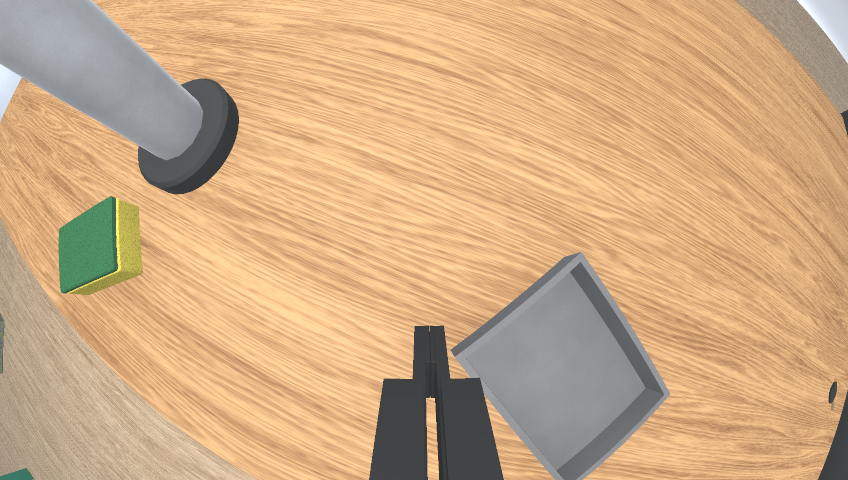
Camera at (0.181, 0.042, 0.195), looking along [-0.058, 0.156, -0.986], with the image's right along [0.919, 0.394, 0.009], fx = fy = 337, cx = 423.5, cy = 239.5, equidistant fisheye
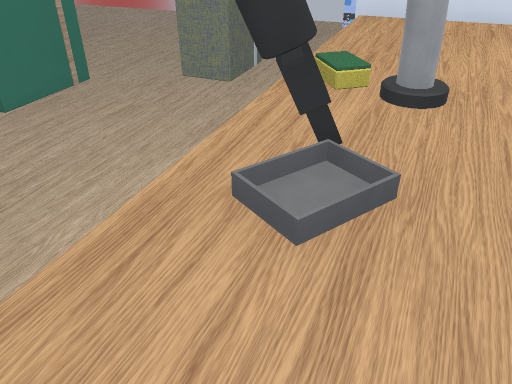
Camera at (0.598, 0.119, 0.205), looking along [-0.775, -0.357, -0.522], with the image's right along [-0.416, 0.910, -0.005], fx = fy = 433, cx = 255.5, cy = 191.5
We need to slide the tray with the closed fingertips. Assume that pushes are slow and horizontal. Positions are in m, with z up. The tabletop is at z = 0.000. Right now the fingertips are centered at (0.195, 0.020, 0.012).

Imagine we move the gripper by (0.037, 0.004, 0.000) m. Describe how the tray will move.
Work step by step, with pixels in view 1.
The push goes from (428, 342) to (494, 360).
In view 1, it goes mostly right.
The center of mass is at (568, 376).
The push's line passes through the center of mass.
Pushing right, through the center of mass, slides it with almost no turn.
Answer: It slides along with almost no turn.

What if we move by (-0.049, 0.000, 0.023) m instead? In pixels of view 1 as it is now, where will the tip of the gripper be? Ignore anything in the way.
(336, 307)

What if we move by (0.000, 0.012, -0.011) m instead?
(436, 321)
